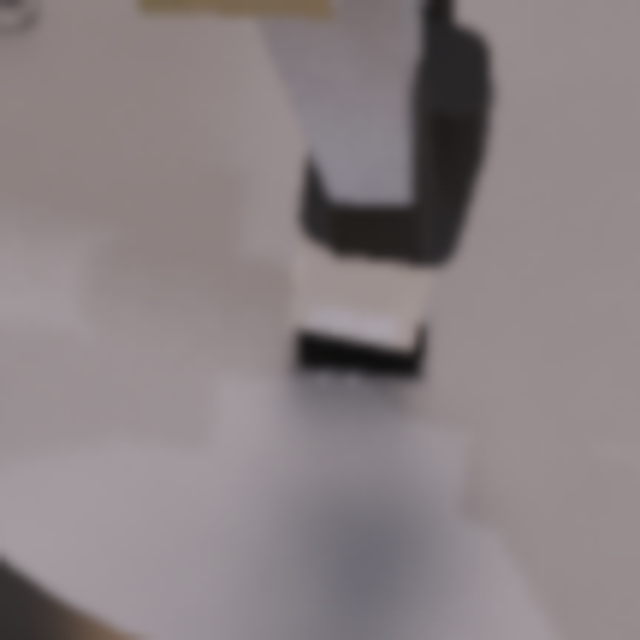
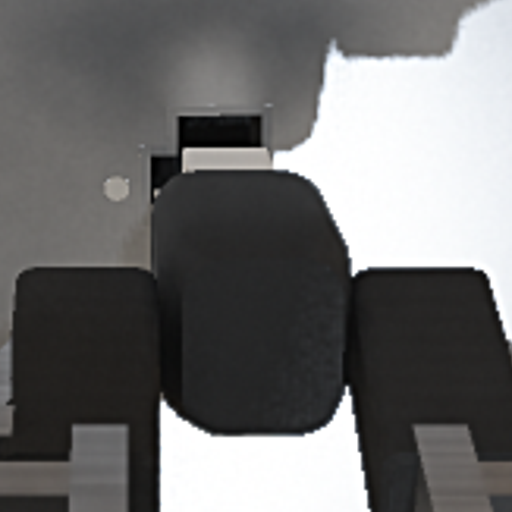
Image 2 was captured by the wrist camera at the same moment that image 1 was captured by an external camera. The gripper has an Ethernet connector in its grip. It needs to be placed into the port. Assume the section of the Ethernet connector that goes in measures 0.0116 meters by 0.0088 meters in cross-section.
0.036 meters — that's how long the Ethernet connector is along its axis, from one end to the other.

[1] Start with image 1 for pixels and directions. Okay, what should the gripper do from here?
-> Tilt the Ethernet connector's back end 7° to the left, pivoting on its tip. Move the Ethernet connector 1 mm to the right. Then slide it straight in.
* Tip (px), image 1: (352, 309)
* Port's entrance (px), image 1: (361, 345)
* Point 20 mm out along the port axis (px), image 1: (371, 204)
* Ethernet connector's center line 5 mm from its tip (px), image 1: (361, 276)
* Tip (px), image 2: (223, 218)
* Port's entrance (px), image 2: (220, 184)
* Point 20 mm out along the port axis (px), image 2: (234, 277)
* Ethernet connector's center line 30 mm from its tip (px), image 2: (255, 324)
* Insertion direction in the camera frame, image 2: [-0.01, -0.41, 0.91]
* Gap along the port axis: 5 mm
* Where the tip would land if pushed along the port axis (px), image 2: (220, 196)
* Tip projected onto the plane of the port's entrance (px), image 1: (349, 344)
